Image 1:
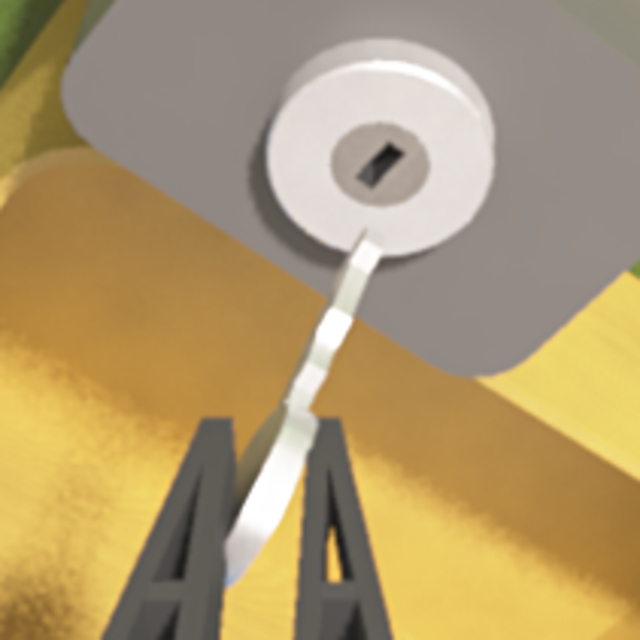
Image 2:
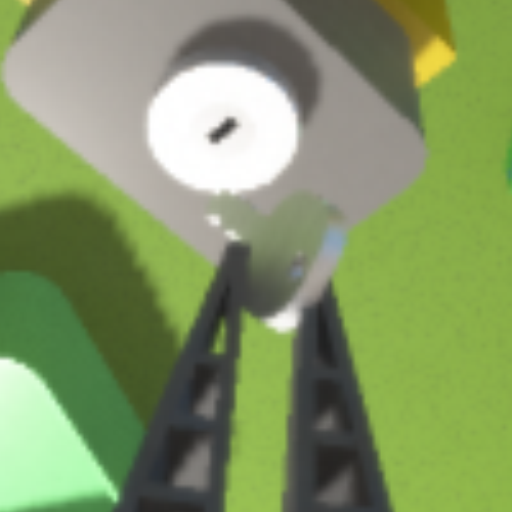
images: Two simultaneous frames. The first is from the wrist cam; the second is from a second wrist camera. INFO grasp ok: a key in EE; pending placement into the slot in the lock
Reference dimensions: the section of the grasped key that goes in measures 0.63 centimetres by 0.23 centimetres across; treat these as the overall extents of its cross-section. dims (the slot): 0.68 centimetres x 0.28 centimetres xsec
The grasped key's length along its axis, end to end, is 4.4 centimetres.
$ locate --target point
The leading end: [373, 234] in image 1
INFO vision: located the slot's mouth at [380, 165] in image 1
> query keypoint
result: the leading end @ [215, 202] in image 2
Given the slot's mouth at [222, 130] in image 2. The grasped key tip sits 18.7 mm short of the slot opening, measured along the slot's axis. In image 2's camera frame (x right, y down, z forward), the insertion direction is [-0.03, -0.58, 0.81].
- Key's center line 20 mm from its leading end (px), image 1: [305, 381]
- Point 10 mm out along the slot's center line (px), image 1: [377, 211]
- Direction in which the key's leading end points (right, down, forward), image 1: [0.36, -0.83, 0.43]
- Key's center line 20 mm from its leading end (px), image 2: [256, 233]
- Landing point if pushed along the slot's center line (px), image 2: [222, 143]
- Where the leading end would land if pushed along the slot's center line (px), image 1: [378, 146]

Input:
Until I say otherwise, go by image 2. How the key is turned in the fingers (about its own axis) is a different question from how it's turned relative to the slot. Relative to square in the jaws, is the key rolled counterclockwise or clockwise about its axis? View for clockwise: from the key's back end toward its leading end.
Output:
Clockwise

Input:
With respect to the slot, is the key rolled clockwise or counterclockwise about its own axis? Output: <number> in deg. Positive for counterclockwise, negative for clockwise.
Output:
11

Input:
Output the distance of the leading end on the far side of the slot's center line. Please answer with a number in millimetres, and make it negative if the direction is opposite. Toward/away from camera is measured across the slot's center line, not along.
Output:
3

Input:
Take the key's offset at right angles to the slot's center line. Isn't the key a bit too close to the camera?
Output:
No

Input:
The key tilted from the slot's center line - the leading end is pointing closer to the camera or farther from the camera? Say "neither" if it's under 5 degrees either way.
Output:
Farther

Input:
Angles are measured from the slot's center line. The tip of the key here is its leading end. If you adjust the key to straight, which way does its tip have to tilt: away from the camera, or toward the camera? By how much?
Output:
Toward the camera, 23 degrees

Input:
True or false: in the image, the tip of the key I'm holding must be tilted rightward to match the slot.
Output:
True

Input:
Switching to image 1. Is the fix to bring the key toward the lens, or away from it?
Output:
Away from the lens, 3 mm.

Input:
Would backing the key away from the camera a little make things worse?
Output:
No
